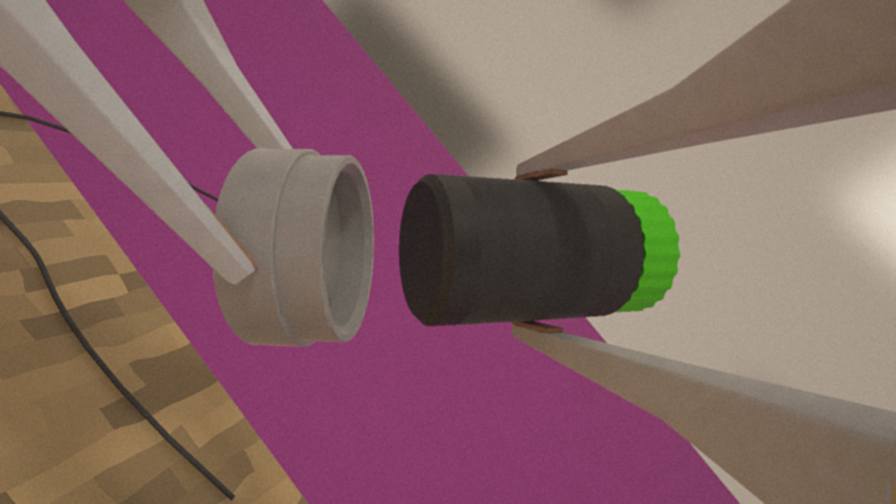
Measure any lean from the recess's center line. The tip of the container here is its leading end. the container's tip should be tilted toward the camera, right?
no
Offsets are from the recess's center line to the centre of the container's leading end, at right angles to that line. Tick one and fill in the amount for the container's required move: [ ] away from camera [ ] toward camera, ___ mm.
Away from camera, 3.4 mm
